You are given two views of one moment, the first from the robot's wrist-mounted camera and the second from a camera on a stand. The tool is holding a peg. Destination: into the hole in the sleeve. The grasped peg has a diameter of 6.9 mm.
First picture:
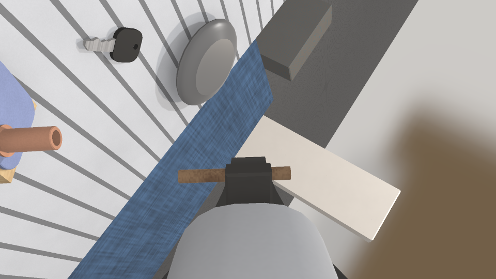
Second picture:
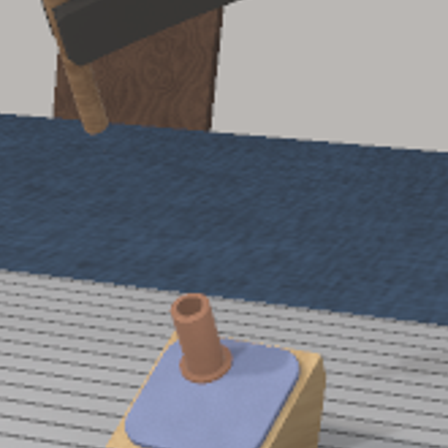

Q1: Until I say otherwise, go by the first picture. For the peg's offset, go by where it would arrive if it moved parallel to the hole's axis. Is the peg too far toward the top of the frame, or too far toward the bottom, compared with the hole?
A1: Too far toward the bottom

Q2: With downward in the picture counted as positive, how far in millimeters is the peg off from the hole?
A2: +22.4 mm

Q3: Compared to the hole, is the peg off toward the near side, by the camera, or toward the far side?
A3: Toward the far side, 12.9 mm.

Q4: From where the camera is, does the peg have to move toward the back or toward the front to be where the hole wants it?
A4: front
